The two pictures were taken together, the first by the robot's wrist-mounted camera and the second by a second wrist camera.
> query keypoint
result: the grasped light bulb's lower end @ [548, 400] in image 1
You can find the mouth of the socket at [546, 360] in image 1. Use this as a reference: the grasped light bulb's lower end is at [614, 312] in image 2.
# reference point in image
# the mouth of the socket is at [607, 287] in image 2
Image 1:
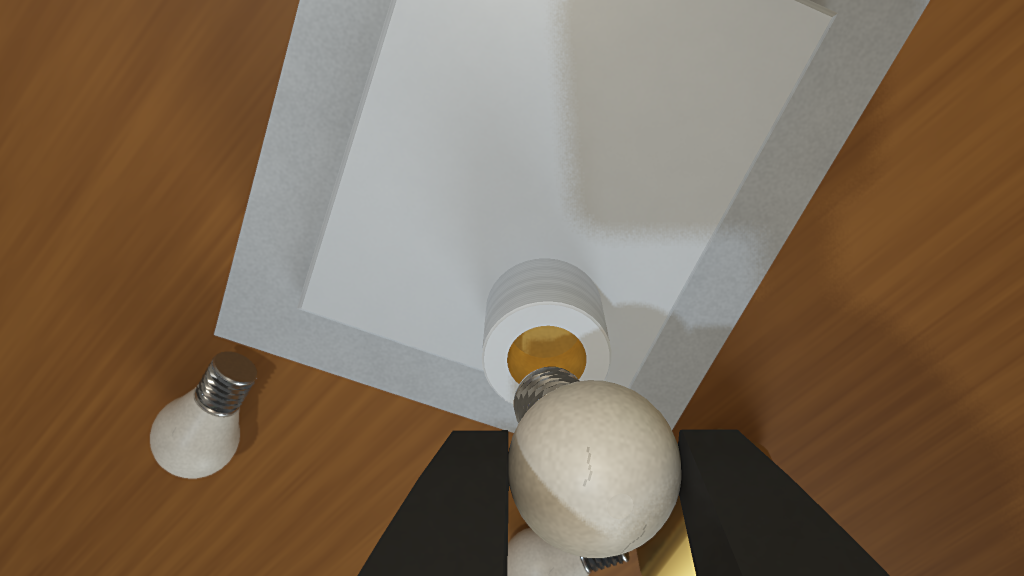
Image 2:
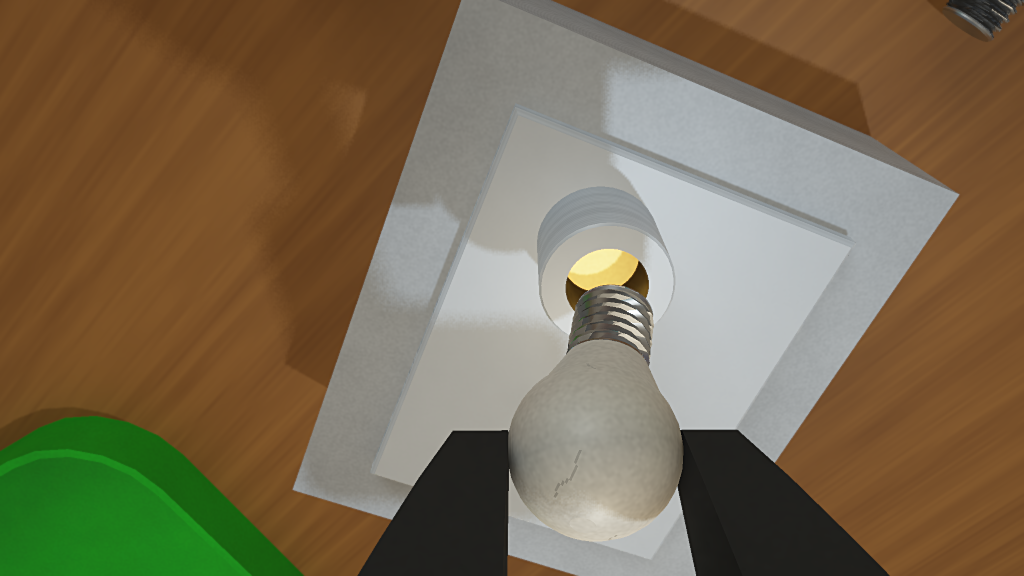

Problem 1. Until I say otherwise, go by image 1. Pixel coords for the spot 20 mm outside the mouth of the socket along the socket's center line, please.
[550, 431]
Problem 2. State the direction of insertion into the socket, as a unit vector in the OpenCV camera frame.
[0.01, -0.44, 0.90]
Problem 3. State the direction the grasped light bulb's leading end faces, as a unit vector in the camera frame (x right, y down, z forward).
[-0.18, -0.19, 0.96]
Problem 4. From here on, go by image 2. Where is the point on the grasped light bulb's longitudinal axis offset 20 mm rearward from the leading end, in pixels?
[599, 415]
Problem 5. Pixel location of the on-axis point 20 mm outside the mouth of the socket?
[621, 350]
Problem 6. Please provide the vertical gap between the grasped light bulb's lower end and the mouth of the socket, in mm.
11
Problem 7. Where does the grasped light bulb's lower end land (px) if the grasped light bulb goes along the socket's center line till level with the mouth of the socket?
[607, 281]
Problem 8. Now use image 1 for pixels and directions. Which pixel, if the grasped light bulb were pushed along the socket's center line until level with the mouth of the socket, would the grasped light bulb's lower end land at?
[546, 365]
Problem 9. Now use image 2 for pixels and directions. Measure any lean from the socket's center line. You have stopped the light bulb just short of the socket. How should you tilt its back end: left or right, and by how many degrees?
Right, 14°
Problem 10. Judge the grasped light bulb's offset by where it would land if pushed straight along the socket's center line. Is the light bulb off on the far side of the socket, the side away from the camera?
No
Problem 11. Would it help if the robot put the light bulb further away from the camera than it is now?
Yes
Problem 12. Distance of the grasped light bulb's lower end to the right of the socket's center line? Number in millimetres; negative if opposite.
0
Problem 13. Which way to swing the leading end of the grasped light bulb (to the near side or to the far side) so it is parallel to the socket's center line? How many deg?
12 degrees to the far side
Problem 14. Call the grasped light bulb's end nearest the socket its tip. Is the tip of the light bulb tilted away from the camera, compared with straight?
No
